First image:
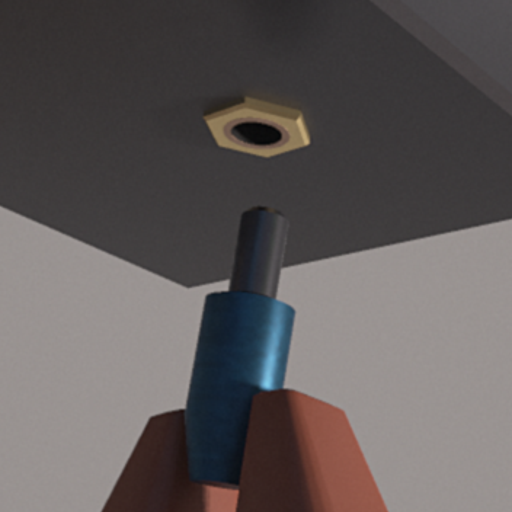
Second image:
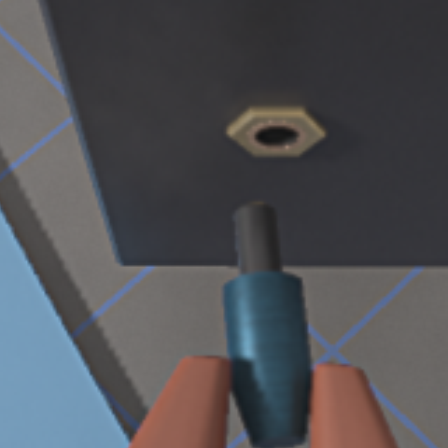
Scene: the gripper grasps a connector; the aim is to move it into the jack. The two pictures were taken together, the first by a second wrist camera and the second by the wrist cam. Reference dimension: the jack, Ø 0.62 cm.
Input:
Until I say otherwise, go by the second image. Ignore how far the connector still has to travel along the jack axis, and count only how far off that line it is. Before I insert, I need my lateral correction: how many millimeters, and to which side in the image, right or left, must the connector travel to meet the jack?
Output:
2.9 mm, right

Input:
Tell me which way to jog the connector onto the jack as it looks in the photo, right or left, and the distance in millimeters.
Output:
Right, 2.9 millimeters

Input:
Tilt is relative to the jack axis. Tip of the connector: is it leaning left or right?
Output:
Left.

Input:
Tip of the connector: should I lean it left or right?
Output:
Right.
